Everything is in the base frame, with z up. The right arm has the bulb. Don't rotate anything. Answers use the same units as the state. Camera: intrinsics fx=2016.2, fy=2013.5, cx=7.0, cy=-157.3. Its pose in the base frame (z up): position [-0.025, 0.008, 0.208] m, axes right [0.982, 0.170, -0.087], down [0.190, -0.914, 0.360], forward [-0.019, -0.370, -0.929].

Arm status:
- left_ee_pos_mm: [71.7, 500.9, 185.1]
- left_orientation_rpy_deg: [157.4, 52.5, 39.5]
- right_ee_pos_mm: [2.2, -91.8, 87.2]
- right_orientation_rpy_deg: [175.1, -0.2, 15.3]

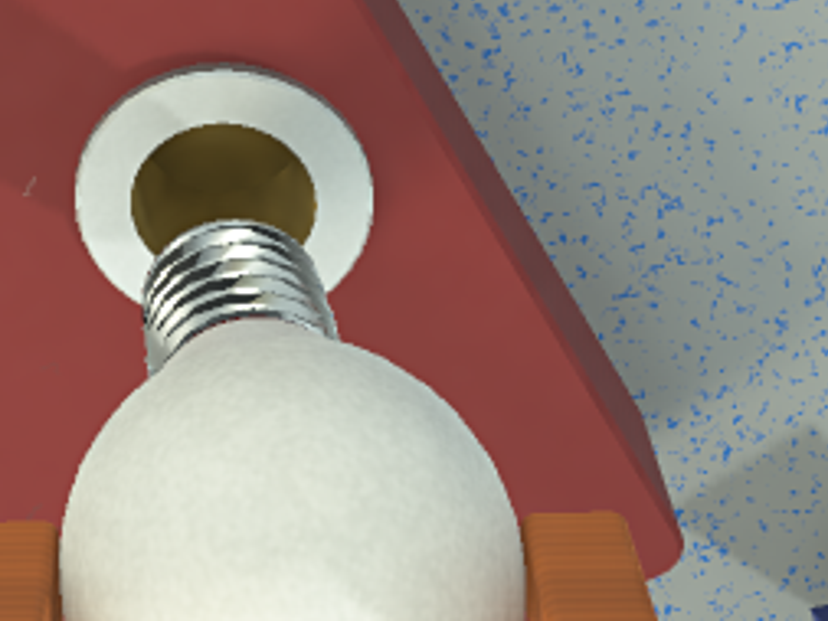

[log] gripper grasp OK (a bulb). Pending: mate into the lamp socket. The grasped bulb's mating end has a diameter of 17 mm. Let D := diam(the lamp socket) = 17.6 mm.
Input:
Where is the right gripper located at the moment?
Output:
[2.2, -91.8, 87.2]
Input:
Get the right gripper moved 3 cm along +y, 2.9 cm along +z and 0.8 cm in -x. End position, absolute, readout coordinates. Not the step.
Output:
[-5.8, -61.8, 116.2]
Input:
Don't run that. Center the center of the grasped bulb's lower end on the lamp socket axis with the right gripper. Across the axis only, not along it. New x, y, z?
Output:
[0.8, -88.1, 87.2]
